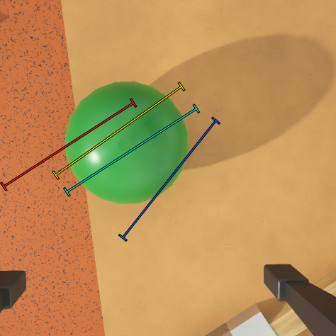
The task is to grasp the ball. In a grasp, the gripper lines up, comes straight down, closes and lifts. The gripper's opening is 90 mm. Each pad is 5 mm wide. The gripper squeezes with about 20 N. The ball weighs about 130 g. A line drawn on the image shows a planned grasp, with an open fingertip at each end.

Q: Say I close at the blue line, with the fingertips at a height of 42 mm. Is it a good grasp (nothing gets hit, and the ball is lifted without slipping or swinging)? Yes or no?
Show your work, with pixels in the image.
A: Open fingertips: [122, 237] and [215, 120]
Way in: clear.
The fingers overlap it by 15 mm from their tips.
They only catch its edge, so the first finger pushes it aside.
Answer: No
